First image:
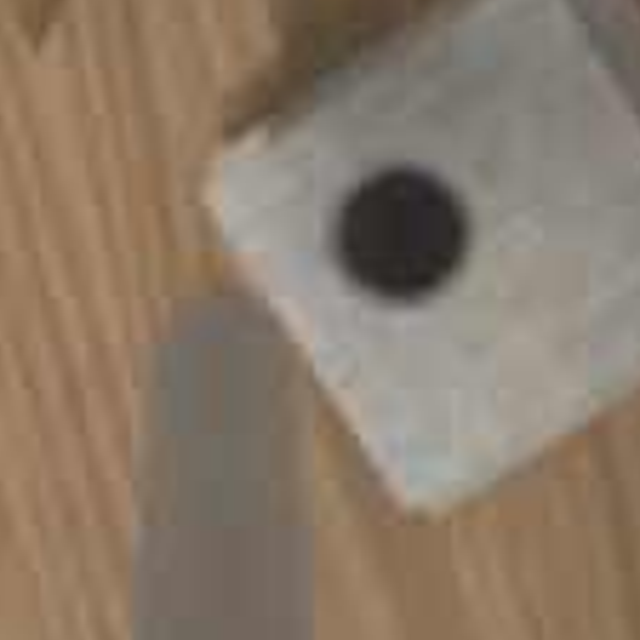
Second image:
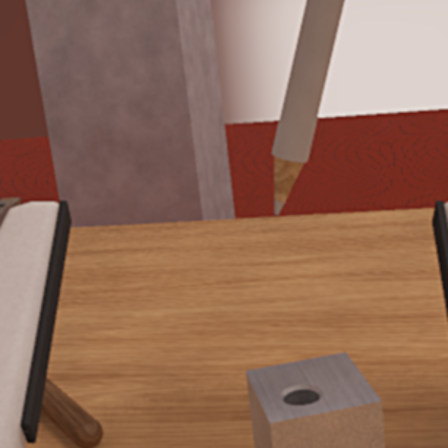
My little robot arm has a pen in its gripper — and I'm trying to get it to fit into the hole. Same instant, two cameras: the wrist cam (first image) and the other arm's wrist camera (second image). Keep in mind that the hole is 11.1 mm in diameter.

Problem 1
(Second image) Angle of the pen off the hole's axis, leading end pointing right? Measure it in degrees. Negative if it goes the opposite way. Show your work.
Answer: Leading end at (276, 214)
50 mm back along its center line: (317, 34)
If it were straight, that would be at (258, 32)
The difference has a component of 59.1 px right
At about 3.83 px/mm, that's 59.1 / 3.83 = 15.4 mm
Its rear end leans asin(15.4 / 50) = 18° that way, so its leading end points left
So: -18
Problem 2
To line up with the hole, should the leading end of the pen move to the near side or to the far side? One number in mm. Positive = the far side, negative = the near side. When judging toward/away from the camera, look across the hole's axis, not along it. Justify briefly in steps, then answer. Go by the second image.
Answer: Leading end at (276, 214), hole at (301, 394)
Gap along the axis ≈ 59.4 mm
Pushed straight in, it lands at (295, 406)
Its miss has a component of 10.6 px to the near side
Scale that way ≈ 1.63 px/mm
Offset = 10.6 / 1.63 = 6.5 mm
So: 6.5
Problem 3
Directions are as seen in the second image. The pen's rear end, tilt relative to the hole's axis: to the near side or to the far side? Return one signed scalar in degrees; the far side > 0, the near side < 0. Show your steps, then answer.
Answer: If it were straight, the pen would be seen about 73° from end-on
It's seen about 75° from end-on
Its rear end leans 75 - 73 = 2° to the far side, so its leading end points to the near side
So: 2
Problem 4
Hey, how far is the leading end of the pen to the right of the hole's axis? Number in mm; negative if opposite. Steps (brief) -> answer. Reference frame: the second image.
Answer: Leading end at (276, 214), hole at (301, 394)
Gap along the axis ≈ 59.4 mm
Pushed straight in, it lands at (295, 406)
Its miss has a component of 7.1 px left
Scale that way ≈ 3.35 px/mm
Offset = 7.1 / 3.35 = 2.1 mm
So: -2.1
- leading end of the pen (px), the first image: (222, 279)
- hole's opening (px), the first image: (399, 233)
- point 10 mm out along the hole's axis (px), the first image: (388, 239)
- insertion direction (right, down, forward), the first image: [0.15, -0.25, 0.96]
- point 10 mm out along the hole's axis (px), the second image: (298, 364)
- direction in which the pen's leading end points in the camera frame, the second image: [-0.21, 0.94, 0.26]
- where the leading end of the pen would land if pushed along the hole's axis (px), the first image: (322, 238)
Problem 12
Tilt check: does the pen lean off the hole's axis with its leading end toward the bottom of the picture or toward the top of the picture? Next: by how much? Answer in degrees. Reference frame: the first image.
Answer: up, 16°
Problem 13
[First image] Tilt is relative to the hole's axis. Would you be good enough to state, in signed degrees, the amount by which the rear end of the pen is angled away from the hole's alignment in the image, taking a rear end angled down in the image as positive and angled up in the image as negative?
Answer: +16°
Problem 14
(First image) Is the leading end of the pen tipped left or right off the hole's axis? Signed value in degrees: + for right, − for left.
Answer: -8
